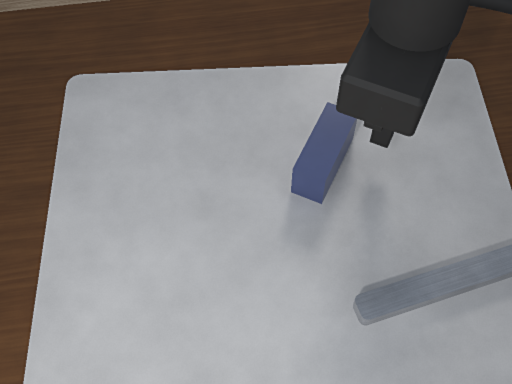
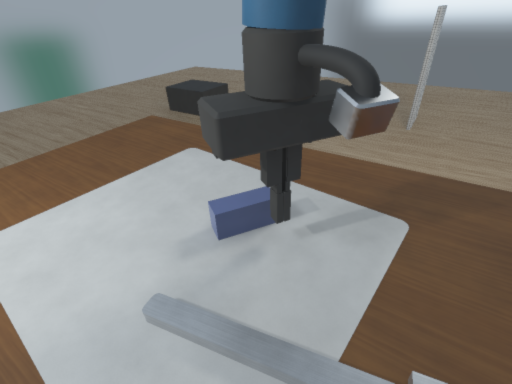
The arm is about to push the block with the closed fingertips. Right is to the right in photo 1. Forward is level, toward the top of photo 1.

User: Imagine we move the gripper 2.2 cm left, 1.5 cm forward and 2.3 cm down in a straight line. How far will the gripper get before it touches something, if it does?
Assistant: About 2.5 cm
